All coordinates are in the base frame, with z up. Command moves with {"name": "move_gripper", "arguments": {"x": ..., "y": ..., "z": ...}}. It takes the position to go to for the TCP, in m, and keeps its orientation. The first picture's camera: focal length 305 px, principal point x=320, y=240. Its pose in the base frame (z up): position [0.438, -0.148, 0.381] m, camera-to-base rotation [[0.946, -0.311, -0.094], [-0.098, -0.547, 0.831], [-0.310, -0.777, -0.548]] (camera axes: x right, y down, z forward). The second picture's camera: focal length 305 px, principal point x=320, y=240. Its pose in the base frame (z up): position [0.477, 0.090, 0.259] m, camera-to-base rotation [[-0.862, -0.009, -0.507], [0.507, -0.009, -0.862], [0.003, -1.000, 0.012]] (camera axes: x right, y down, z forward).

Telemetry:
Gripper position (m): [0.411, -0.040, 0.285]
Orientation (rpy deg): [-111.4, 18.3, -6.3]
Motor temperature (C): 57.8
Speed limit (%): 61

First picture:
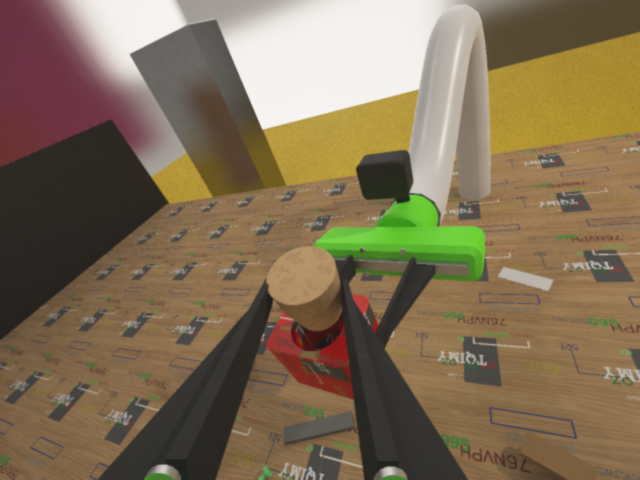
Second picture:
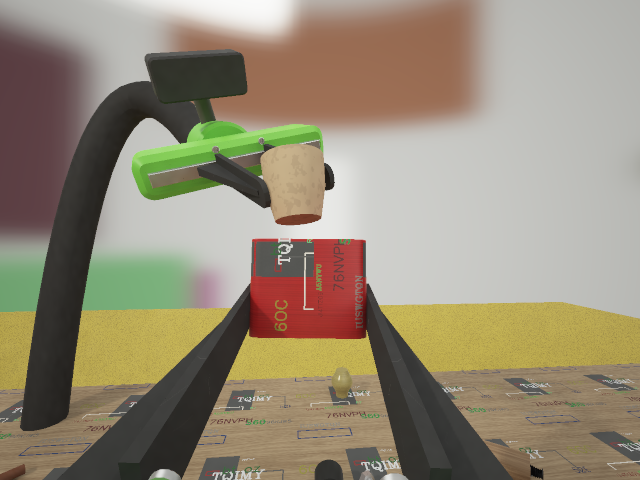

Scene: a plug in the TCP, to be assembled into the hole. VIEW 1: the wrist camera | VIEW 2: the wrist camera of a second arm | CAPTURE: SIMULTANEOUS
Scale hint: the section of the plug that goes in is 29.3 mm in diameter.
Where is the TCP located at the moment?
[0.411, -0.040, 0.285]

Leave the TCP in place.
{"name": "move_gripper", "arguments": {"x": 0.411, "y": -0.040, "z": 0.285}}
